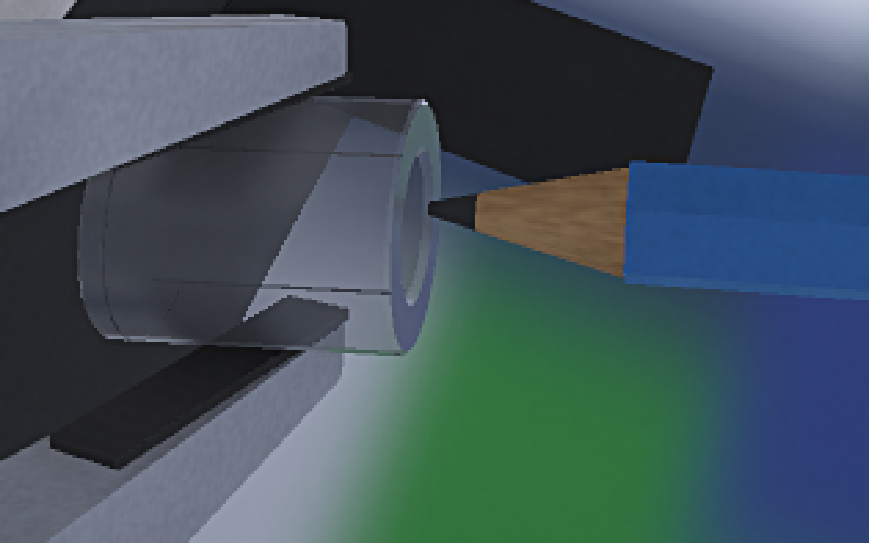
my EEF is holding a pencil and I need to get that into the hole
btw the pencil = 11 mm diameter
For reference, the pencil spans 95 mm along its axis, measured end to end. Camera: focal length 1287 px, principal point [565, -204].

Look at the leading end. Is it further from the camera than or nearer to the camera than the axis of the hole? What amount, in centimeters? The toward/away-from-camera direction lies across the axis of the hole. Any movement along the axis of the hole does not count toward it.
nearer, 0.1 cm
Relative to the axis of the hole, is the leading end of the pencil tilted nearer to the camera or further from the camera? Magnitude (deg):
nearer, 1°
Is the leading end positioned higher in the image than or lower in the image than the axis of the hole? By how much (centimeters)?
higher, 0.1 cm
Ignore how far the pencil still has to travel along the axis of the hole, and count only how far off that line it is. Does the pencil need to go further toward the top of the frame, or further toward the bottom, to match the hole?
Further toward the bottom
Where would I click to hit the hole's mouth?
[417, 224]
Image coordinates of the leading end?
[428, 208]
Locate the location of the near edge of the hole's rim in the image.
[403, 224]
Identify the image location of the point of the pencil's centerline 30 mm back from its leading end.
[764, 231]
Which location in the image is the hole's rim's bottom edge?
[412, 295]
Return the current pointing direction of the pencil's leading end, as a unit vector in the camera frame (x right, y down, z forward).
[-0.99, -0.04, 0.10]
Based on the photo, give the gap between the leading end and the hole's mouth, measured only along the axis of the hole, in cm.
0.1 cm
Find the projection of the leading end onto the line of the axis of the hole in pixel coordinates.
[429, 225]
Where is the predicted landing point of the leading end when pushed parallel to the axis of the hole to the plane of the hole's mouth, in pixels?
[417, 208]
